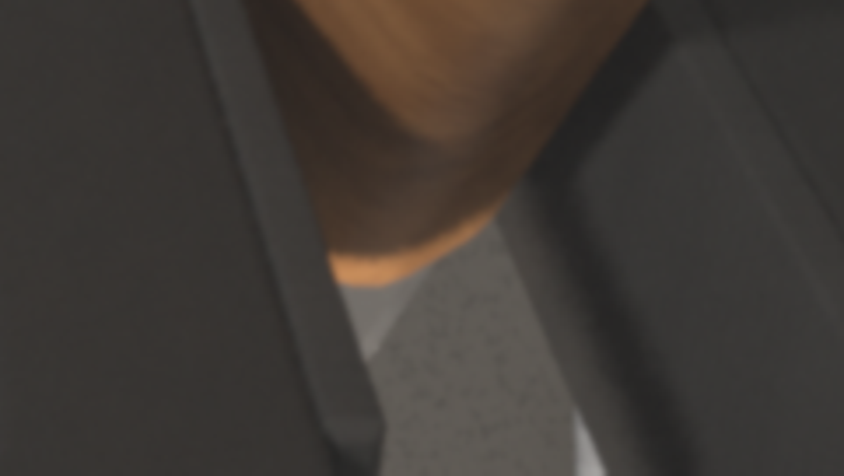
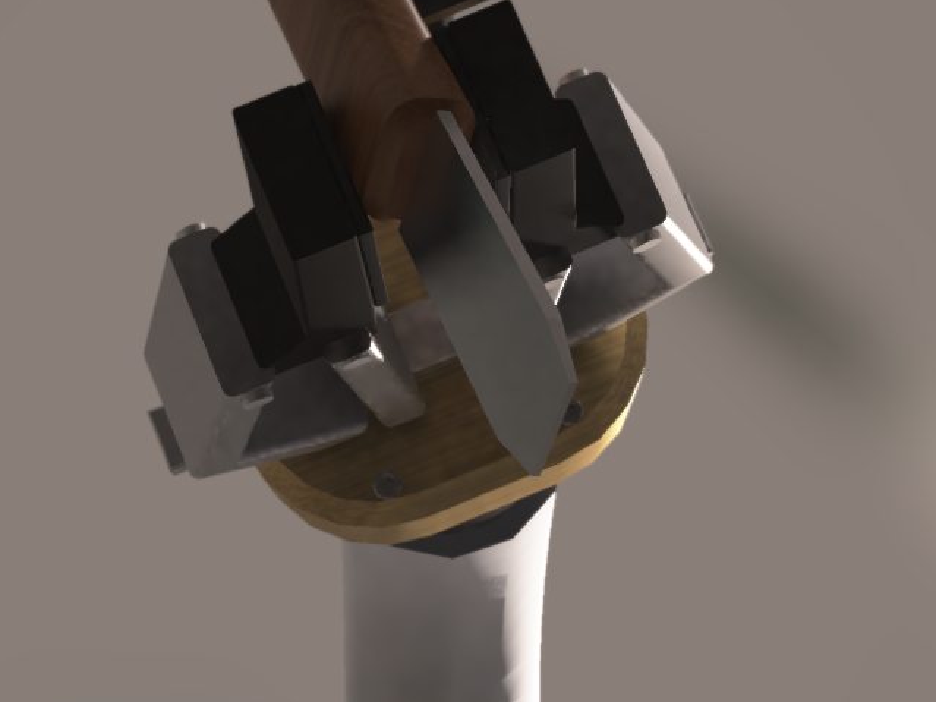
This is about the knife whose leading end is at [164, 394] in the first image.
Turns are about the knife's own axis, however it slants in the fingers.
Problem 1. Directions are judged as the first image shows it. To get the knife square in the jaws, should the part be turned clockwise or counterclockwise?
clockwise

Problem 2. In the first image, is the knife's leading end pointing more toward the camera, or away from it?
away

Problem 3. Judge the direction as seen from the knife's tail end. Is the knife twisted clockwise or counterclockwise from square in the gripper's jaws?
counterclockwise
